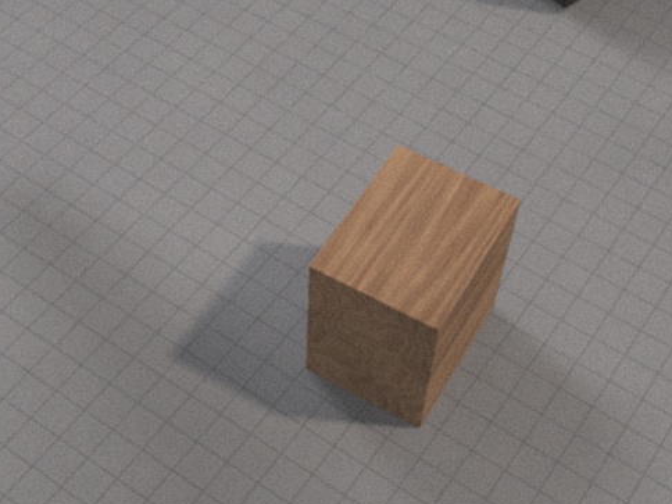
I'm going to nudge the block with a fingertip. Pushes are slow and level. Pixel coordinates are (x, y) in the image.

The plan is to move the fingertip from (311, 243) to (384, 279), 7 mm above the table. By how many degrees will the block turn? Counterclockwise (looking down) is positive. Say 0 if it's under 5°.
-21
